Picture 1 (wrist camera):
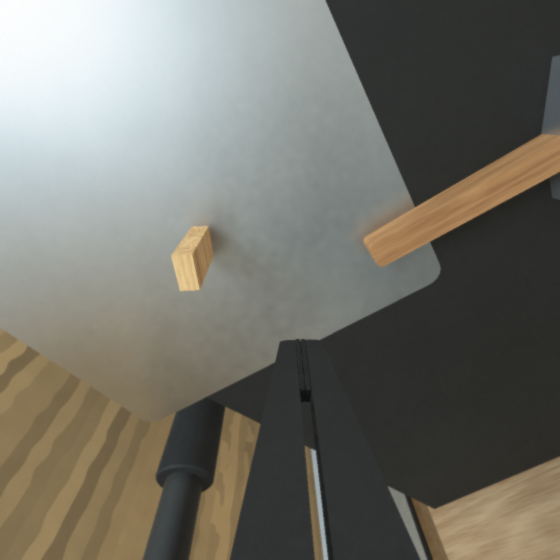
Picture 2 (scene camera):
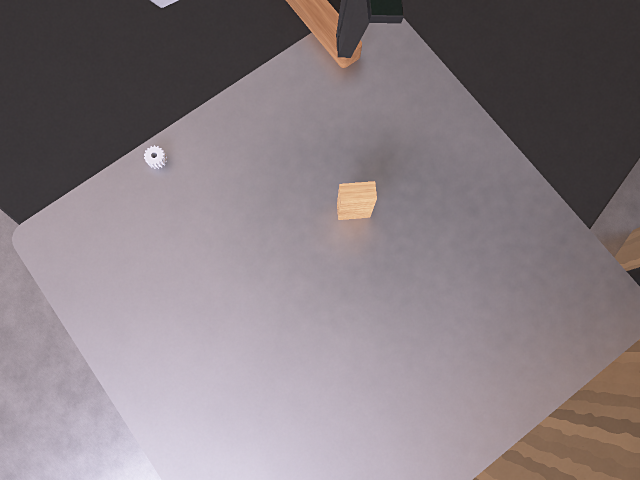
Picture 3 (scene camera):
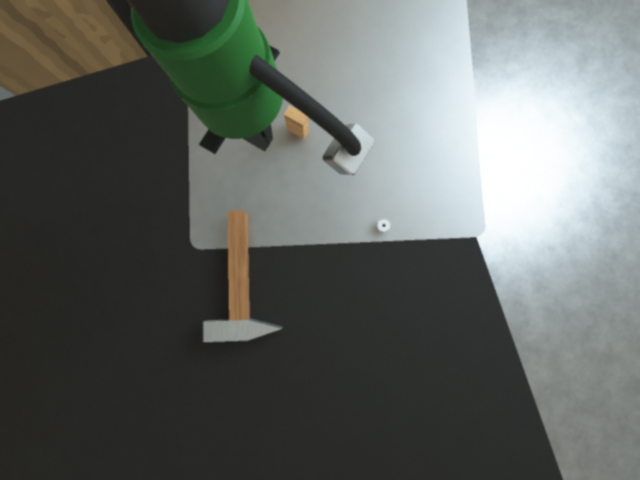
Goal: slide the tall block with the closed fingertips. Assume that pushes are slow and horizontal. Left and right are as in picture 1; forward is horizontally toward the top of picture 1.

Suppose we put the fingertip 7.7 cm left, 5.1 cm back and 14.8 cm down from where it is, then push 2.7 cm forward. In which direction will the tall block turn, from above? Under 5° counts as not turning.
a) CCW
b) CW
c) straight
c
